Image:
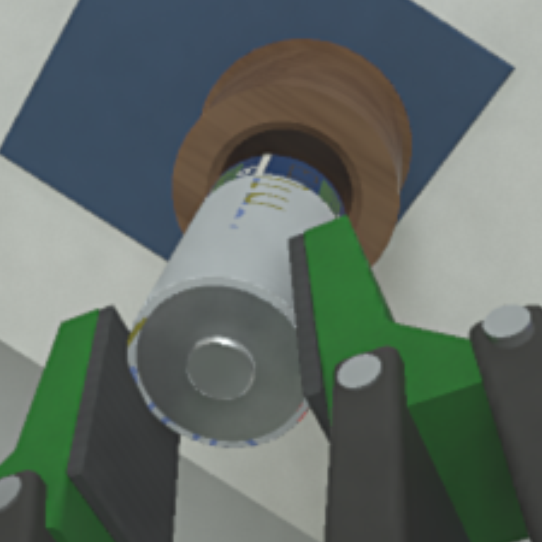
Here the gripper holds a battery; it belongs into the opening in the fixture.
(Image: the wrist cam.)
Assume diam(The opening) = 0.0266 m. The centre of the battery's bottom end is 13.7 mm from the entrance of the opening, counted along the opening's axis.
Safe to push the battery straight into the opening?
Yes. It's lined up and straight, so push it straight in.
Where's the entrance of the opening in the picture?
(283, 197)
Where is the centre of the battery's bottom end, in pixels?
(274, 223)
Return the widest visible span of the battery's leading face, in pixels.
144 px
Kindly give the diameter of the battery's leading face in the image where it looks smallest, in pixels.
131 px
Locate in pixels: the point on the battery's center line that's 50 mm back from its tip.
(221, 365)
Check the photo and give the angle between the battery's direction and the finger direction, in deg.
13 deg
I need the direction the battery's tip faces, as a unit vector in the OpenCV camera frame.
[0.18, -0.32, 0.93]
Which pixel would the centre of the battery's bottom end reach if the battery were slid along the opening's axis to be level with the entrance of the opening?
(284, 196)
